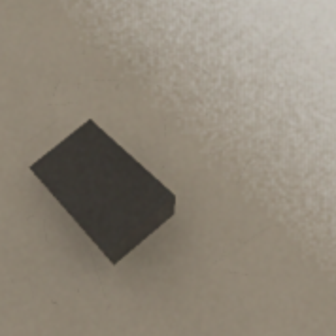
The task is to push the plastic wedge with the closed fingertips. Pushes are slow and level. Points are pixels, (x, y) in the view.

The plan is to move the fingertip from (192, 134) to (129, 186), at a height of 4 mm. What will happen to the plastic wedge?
It slides along with almost no turn.
